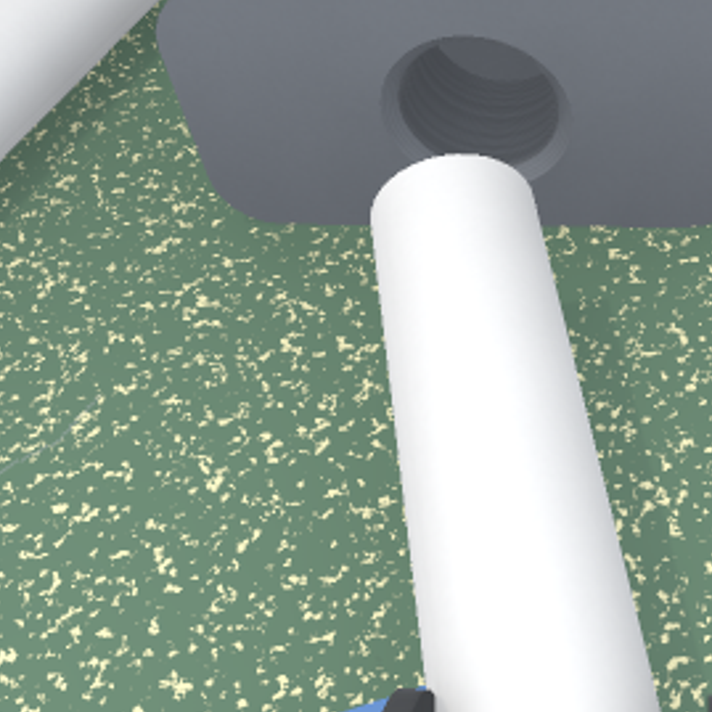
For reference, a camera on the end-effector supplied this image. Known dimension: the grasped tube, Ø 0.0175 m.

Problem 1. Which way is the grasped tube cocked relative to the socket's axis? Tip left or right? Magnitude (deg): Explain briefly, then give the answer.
Tip at (453, 213)
50 mm back along its center line: (534, 654)
If it were straight, that would be at (349, 650)
The difference has a component of 182.9 px right
At about 12.73 px/mm, that's 182.9 / 12.73 = 14.4 mm
Its rear end leans asin(14.4 / 50) = 17° that way, so its tip points left
Answer: Left, 17°
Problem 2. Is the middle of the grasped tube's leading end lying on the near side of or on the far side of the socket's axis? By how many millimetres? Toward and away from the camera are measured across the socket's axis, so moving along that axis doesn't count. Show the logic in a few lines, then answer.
Tip at (453, 213), socket at (476, 116)
Gap along the axis ≈ 17.0 mm
Pushed straight in, it lands at (477, 117)
Its miss has a component of 0.6 px to the far side
Scale that way ≈ 6.57 px/mm
Offset = 0.6 / 6.57 = 0.1 mm
Answer: Far side, 0.1 mm
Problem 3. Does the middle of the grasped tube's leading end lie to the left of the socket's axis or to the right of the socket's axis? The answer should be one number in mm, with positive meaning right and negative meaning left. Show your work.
Tip at (453, 213), socket at (476, 116)
Gap along the axis ≈ 17.0 mm
Pushed straight in, it lands at (477, 117)
Its miss has a component of 0.2 px right
Scale that way ≈ 8.58 px/mm
Offset = 0.2 / 8.58 = 0.0 mm
Answer: 0.0
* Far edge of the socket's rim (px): (462, 175)
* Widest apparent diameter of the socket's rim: 164 px
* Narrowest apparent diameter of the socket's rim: 125 px
